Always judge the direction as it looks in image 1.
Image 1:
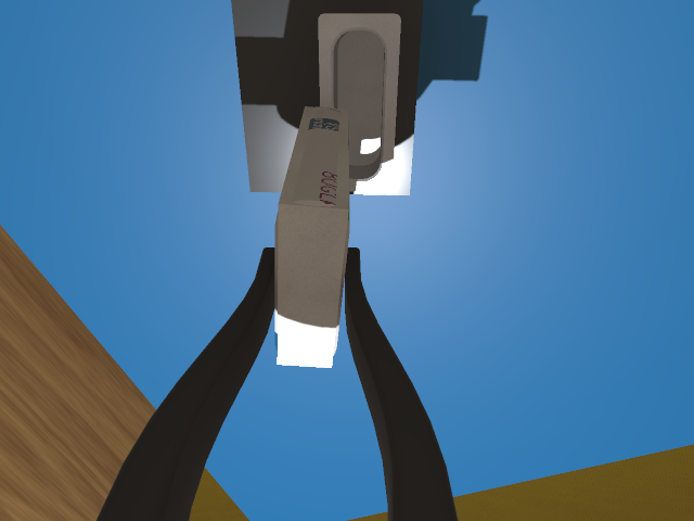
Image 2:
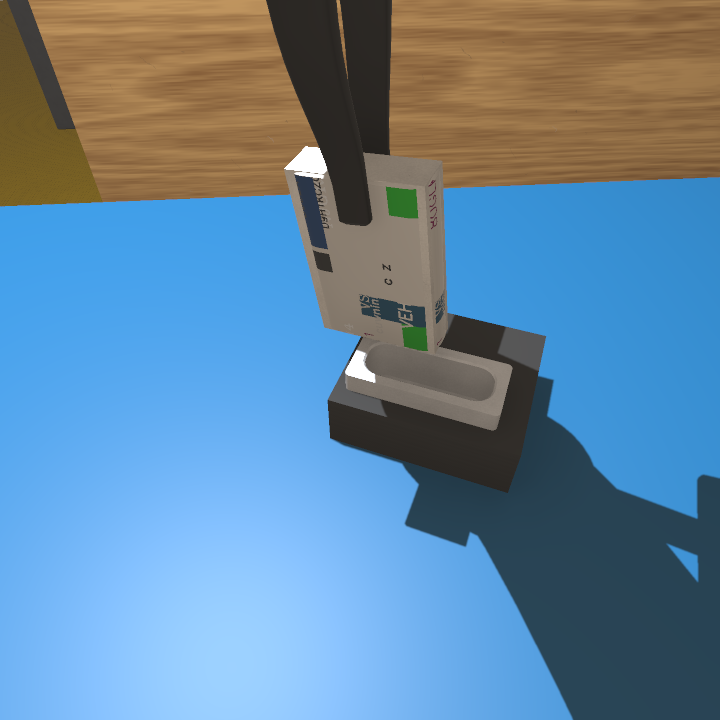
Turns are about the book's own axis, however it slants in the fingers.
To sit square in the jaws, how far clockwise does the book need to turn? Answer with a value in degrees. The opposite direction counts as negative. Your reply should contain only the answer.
-5
